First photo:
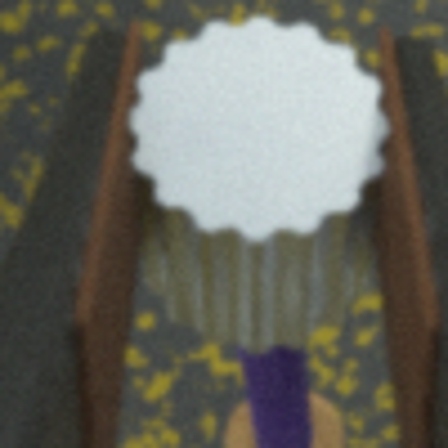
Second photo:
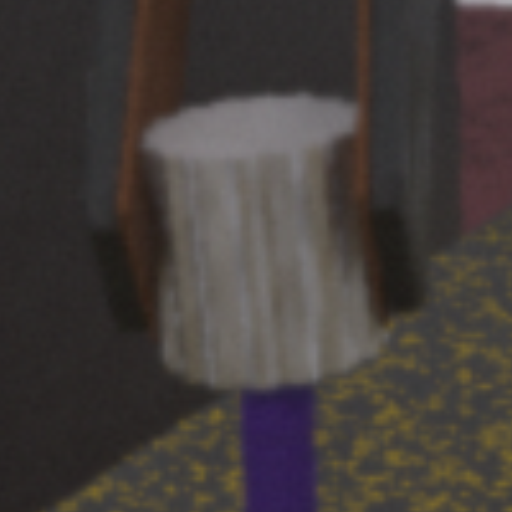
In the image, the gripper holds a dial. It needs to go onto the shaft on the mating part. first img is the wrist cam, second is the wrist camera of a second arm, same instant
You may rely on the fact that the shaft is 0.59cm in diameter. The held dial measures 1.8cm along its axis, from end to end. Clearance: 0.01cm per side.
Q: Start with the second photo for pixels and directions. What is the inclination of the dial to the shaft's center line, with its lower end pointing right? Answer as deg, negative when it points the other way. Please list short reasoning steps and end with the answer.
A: Lower end at (275, 346)
10 mm back along its center line: (263, 227)
If it were straight, that would be at (271, 225)
The difference has a component of 8.3 px left
At about 12.69 px/mm, that's 8.3 / 12.69 = 0.7 mm
Its upper end leans asin(0.7 / 10) = 4° that way, so its lower end points right
So: +4

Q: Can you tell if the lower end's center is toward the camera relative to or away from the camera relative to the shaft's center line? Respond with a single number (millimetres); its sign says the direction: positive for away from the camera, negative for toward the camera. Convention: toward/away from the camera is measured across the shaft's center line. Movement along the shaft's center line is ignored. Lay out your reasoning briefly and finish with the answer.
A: The second photo: lower end at (275, 346), shaft at (276, 390)
The first photo: lower end at (257, 249), shaft at (259, 268)
Let g be the gap along the axis, d the offset away from the second photo's camera, and s the offset to the right in the second photo
s ≈ 0.0 mm
In the second photo it looks 3.4 mm out along the axis: 0.95 g + 0.31 d = 3.4
In the first photo it looks 1.4 mm out along the axis: 0.4 g - 0.92 d + 0.01 s = 1.4
Solving: g = 3.6 mm, d = 0.0 mm
So: 0.0
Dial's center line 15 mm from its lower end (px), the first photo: (258, 149)
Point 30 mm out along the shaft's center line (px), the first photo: (234, 80)
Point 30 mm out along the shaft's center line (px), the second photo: (265, 21)
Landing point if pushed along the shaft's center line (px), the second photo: (276, 390)
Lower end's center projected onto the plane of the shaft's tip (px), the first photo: (260, 268)
